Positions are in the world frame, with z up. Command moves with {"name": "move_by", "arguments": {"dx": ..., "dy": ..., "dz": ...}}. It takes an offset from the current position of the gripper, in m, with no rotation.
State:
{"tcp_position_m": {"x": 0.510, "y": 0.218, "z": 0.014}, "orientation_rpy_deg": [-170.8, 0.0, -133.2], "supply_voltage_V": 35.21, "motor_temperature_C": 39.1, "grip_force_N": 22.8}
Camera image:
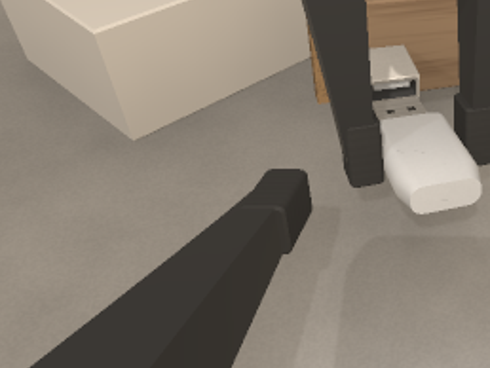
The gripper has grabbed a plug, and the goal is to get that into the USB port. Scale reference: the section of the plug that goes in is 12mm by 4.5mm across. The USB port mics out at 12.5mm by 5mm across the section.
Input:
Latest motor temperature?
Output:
39.1 C
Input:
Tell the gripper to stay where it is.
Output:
{"name": "move_by", "arguments": {"dx": 0.000, "dy": 0.000, "dz": 0.000}}
